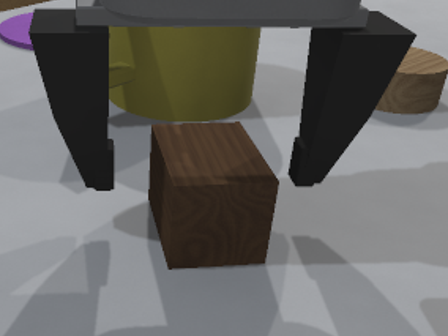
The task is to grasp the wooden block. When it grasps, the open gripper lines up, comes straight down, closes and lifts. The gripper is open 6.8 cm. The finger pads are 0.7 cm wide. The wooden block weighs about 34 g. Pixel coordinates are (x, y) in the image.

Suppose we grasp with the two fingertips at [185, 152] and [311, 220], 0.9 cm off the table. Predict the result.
It slips out as the fingers close.
